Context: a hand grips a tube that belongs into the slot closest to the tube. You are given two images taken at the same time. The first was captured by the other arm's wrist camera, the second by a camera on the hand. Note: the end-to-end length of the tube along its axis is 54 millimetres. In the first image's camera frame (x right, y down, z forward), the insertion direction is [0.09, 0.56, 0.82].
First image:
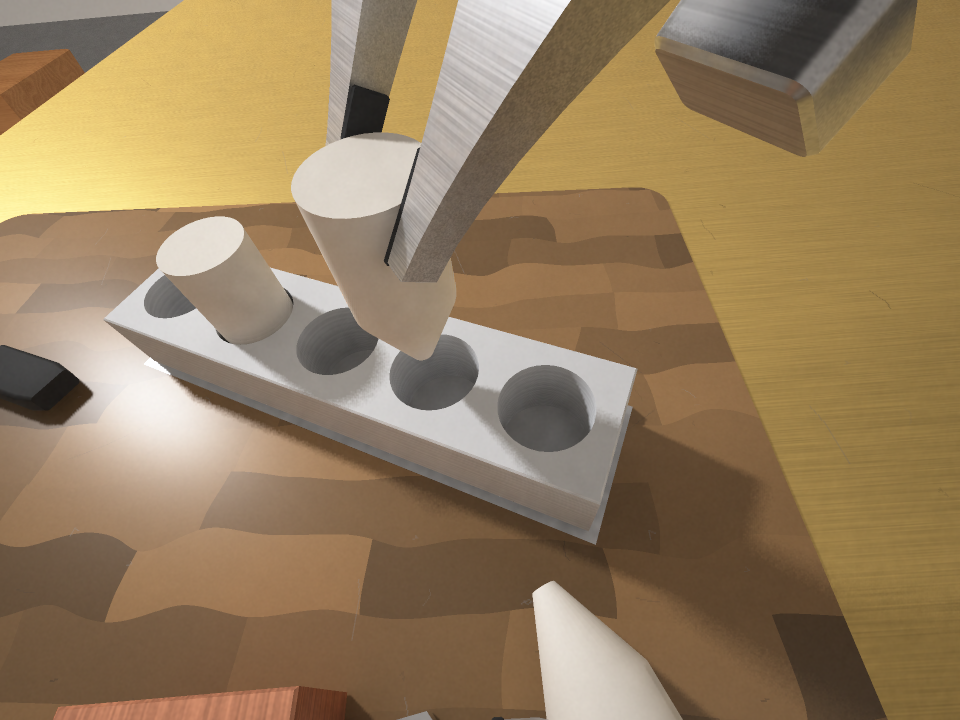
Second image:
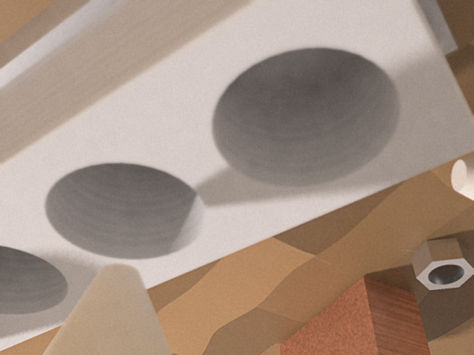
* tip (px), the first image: (422, 351)
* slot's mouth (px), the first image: (434, 370)
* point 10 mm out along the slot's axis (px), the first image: (427, 350)
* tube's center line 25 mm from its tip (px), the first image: (401, 287)
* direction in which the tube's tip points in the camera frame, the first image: [0.09, 0.55, 0.83]
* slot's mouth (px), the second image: (127, 216)
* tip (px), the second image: (119, 274)
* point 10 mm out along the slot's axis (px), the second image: (120, 268)
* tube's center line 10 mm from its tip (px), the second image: (112, 334)
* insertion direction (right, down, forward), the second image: [-0.04, -0.75, 0.66]
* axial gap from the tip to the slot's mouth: 10.3 mm
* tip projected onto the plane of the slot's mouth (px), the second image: (126, 221)
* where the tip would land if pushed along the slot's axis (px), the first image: (429, 371)

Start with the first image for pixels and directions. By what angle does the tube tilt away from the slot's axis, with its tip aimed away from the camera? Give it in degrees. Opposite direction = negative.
1

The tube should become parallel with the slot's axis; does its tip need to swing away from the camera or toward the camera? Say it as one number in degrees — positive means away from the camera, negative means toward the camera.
-1
